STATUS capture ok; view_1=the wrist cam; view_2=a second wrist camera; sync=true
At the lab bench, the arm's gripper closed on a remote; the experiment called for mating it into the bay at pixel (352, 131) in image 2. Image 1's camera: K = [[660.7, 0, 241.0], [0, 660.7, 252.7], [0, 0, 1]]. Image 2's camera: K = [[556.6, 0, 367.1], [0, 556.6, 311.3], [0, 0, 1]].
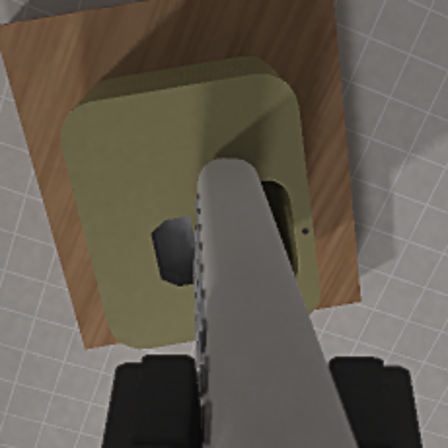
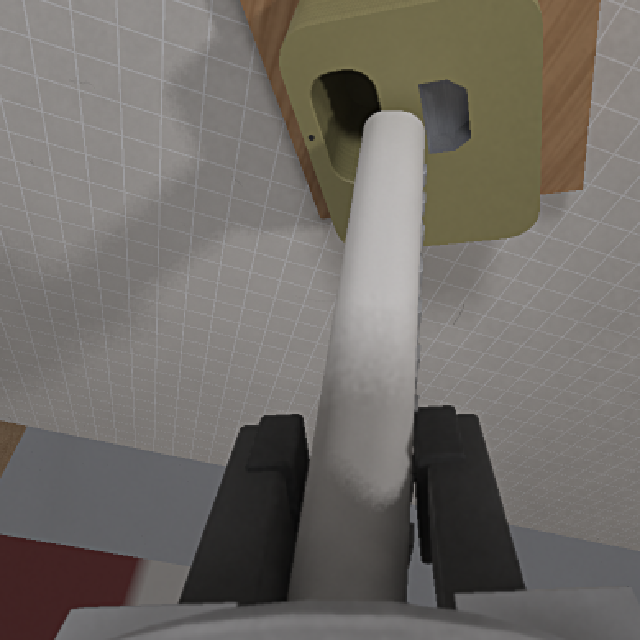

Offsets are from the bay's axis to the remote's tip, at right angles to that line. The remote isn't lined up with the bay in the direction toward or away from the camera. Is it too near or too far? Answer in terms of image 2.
Too far
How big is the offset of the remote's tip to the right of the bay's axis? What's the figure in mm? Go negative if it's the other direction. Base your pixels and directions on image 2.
13.4
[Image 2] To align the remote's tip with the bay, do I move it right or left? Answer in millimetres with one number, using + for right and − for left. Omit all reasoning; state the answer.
-13.4
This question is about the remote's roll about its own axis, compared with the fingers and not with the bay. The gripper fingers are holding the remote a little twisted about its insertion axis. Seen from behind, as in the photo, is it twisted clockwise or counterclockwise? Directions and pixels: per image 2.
Clockwise
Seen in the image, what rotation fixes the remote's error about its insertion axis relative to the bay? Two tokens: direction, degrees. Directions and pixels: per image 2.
anticlockwise 12
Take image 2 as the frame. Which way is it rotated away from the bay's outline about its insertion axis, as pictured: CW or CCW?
CW
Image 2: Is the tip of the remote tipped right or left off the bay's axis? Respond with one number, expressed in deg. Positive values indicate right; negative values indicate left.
0
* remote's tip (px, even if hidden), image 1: [226, 216]
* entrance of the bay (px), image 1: [264, 238]
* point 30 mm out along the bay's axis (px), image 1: [276, 277]
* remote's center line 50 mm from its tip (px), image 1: [238, 287]
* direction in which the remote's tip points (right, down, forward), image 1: [-0.08, -0.38, 0.92]
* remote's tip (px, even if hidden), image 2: [392, 163]
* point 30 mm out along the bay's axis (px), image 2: [340, 195]
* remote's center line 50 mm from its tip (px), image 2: [381, 286]
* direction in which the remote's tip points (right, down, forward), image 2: [0.09, -0.77, 0.63]
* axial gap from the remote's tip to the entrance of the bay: 3.9 mm
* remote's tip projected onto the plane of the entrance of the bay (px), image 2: [393, 156]
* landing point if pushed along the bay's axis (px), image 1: [225, 212]
